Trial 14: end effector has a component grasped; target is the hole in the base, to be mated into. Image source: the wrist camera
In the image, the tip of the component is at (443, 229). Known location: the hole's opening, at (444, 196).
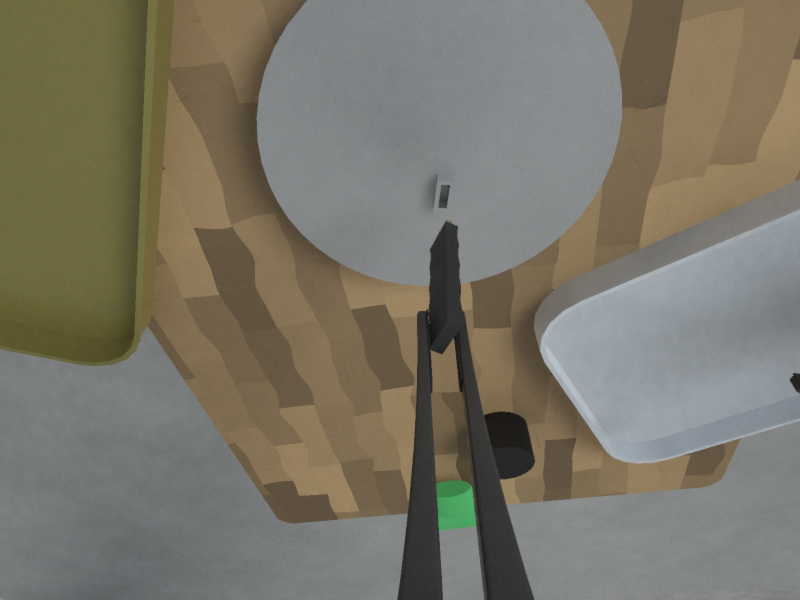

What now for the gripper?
Tilt the component's rear end 3° right and 5° away from the camera, pivoting on its tip. Turn it 20° counterclockwise, as seen from its rear end. Shift the component 0.16 cm right and 0.10 cm away from the camera. Then slide it straight in.

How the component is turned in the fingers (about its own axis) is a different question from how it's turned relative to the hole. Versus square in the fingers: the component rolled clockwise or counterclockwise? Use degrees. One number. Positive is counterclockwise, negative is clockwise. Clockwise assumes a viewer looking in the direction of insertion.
-26

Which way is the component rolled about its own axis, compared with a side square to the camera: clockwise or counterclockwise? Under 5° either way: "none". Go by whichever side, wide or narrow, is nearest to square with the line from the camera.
Clockwise
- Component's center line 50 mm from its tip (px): (444, 330)
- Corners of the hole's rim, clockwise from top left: (441, 184), (450, 185), (446, 208), (438, 207)
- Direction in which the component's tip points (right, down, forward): [0.06, -0.62, 0.78]
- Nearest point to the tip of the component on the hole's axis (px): (448, 231)
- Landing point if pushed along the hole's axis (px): (439, 195)
